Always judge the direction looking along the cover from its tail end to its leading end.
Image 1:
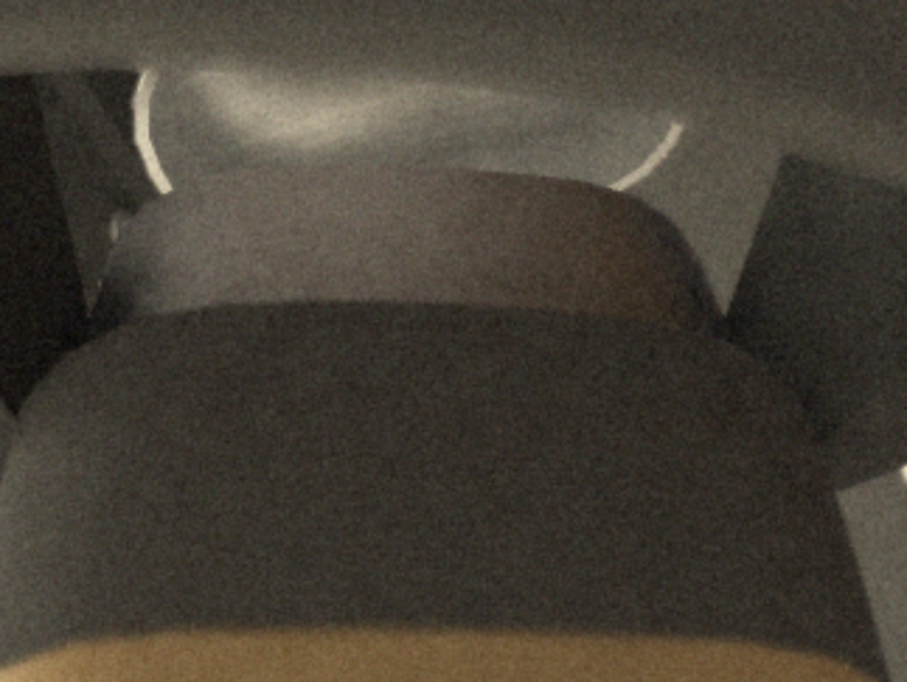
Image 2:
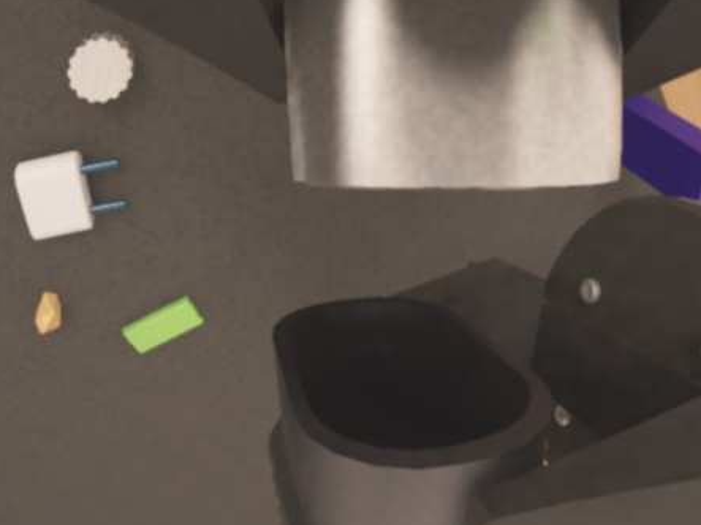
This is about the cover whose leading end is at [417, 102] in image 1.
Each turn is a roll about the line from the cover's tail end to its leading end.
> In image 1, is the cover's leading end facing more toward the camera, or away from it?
Toward

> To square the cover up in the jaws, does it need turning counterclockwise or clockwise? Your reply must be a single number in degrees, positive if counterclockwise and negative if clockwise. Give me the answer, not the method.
0
